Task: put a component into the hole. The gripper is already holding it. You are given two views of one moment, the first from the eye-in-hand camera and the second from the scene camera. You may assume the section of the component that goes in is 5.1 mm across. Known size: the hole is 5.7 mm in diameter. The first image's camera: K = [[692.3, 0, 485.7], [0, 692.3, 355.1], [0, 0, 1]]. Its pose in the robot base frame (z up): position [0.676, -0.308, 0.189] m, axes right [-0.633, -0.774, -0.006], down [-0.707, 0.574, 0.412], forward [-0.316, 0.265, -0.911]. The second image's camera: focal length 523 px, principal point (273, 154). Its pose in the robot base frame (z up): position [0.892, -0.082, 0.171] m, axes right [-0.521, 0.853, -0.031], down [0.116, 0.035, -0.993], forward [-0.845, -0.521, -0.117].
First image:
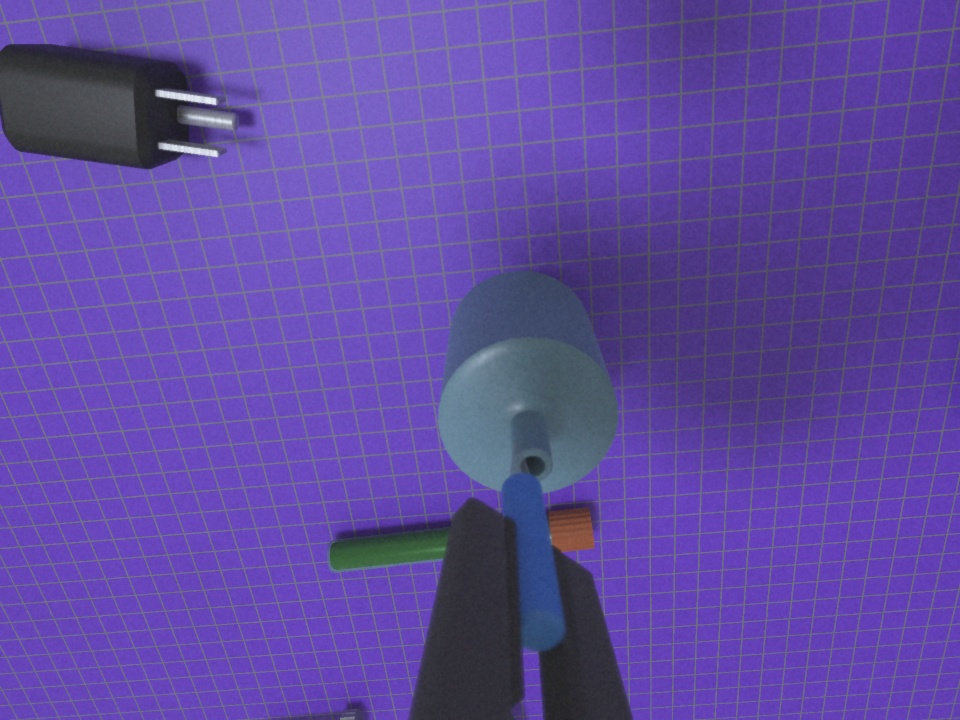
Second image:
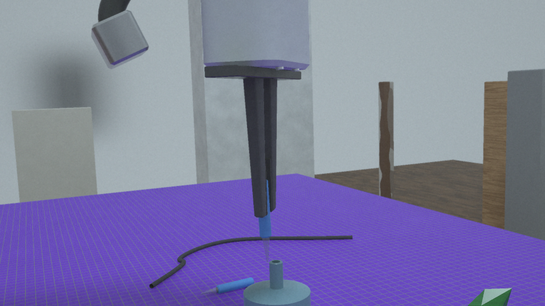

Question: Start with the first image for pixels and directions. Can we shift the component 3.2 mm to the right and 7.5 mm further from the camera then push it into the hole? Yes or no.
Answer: Yes. It's already straight, so go ahead.
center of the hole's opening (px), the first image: (532, 466)
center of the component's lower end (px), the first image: (516, 443)
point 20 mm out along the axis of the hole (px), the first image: (538, 522)
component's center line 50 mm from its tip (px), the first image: (535, 611)
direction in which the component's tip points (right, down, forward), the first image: [-0.02, -0.39, 0.92]
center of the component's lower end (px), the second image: (267, 261)
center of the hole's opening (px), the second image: (275, 261)
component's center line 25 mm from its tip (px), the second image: (264, 224)
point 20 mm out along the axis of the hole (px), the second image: (275, 232)
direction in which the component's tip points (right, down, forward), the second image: [0.07, 0.99, 0.10]
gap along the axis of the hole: 2.2 mm
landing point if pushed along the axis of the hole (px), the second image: (267, 264)
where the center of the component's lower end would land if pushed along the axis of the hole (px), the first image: (515, 438)

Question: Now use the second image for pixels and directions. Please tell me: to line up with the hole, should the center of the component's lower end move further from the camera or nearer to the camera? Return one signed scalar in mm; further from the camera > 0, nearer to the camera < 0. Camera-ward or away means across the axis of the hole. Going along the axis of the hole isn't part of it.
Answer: 6.0

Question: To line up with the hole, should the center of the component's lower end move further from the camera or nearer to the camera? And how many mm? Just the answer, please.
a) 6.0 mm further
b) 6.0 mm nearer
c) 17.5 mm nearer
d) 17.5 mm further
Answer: a
